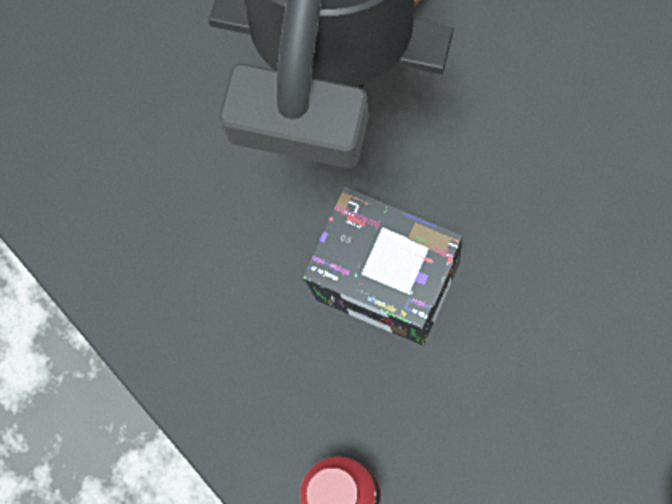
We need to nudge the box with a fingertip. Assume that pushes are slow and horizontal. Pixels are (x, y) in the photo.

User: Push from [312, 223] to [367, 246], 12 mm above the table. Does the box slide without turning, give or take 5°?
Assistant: No
